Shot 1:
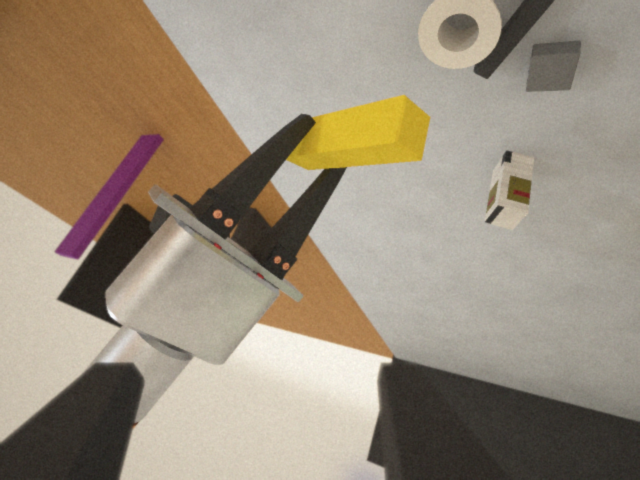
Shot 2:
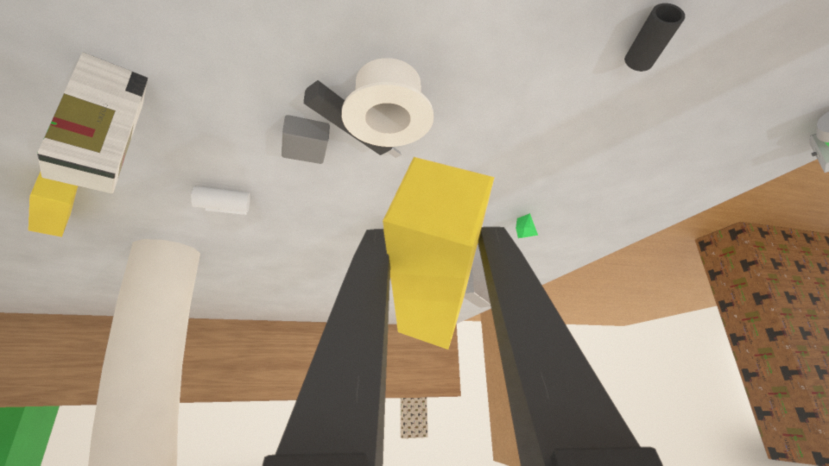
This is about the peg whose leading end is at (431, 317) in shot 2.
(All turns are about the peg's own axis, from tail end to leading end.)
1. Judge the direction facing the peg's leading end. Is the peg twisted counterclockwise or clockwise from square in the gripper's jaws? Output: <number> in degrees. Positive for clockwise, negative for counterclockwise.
-20.5
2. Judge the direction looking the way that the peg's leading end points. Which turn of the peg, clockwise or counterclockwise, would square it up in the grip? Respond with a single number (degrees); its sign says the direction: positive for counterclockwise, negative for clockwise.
20.5
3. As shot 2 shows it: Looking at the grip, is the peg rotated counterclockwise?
No
